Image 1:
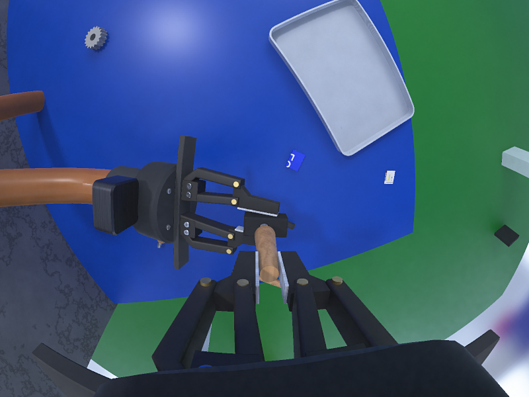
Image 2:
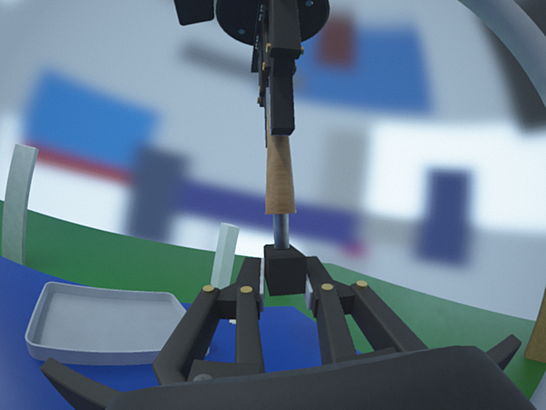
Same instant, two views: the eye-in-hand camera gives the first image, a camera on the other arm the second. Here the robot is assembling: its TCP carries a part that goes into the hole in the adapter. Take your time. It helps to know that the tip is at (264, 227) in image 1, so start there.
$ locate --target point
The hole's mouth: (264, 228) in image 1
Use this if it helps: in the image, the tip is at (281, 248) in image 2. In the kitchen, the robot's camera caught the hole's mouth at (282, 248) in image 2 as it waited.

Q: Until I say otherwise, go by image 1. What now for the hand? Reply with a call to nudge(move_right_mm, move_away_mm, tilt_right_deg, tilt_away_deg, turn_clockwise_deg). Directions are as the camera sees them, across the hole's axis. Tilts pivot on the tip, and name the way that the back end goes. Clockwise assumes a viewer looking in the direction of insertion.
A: nudge(0.1, 0.2, 0, 0, 0)
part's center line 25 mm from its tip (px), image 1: (265, 239)
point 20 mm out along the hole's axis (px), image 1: (265, 236)
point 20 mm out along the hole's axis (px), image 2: (280, 208)
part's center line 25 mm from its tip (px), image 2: (280, 197)
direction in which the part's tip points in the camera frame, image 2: [0.03, 1.00, -0.03]
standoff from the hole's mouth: 0.2 mm
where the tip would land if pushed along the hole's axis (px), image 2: (281, 248)
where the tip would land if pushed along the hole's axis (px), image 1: (264, 227)
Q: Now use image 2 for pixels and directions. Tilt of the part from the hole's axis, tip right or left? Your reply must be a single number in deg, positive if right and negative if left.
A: 0.1
